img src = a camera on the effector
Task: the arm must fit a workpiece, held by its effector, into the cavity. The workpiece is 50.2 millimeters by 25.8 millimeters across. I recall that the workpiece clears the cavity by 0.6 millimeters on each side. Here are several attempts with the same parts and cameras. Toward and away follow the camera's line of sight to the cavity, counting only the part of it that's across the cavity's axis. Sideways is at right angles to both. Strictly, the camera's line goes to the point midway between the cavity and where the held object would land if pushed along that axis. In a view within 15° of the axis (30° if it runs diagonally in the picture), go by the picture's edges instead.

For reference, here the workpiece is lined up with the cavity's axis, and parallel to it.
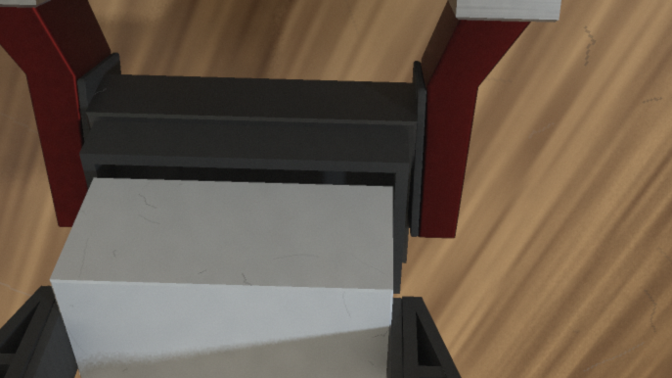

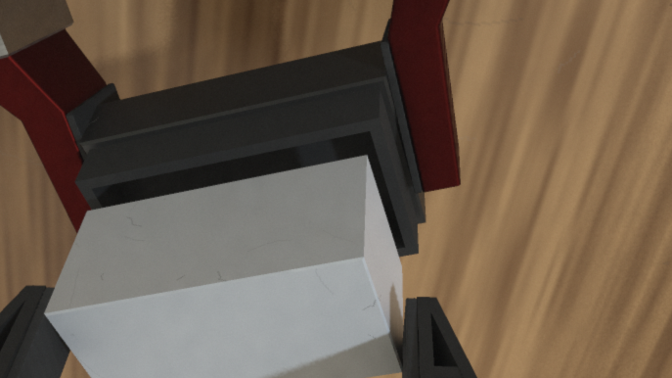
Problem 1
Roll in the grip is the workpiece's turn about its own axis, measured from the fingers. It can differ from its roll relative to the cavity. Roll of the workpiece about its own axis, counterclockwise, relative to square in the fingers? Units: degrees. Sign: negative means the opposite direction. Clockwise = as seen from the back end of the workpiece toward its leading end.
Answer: +16
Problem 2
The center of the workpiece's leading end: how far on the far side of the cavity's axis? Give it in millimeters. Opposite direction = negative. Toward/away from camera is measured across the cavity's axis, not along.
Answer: 0
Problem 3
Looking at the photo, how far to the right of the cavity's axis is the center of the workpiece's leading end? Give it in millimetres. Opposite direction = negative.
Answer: 0

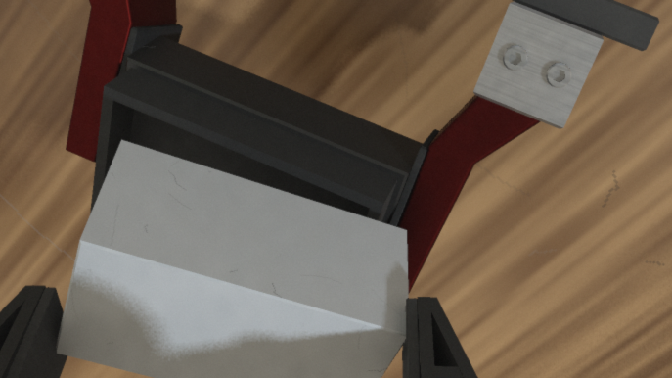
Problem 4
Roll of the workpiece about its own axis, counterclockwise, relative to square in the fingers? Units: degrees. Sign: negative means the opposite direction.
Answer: -20
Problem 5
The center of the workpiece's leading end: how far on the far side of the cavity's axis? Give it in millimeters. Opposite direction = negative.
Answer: -6
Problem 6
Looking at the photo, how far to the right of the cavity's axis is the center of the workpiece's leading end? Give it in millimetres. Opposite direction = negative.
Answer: +6

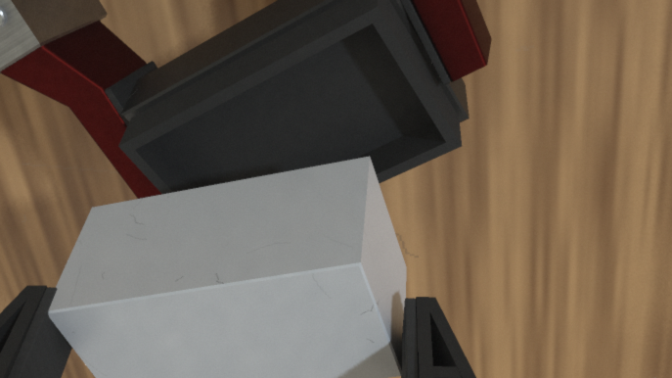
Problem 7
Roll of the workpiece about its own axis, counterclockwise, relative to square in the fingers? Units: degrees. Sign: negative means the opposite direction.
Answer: +16
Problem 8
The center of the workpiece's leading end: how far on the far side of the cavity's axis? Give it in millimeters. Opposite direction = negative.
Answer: +10
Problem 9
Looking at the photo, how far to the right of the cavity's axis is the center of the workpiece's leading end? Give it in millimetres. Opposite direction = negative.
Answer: -3
